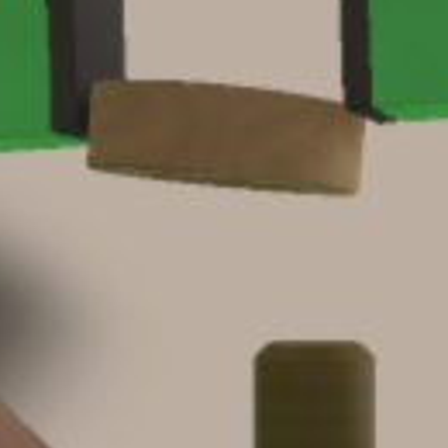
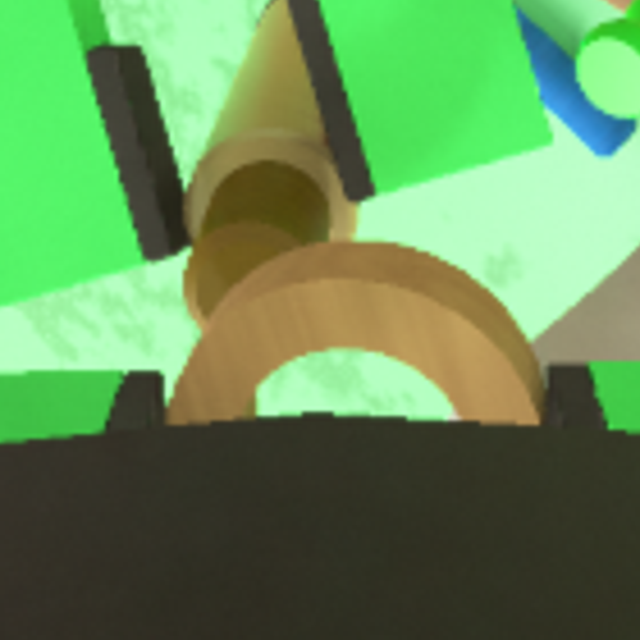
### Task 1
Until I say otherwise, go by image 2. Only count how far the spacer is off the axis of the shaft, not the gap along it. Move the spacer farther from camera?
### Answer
No
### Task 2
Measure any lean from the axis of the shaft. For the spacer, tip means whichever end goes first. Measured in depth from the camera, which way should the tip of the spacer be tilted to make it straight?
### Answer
Away from the camera
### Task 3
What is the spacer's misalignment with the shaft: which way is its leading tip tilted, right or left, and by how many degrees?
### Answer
Right, 5 degrees
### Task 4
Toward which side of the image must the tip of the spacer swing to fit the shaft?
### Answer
Left
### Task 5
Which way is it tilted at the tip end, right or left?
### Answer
right
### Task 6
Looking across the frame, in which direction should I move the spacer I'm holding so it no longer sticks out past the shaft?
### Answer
To the left.
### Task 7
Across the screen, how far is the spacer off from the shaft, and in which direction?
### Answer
8.4 mm to the right
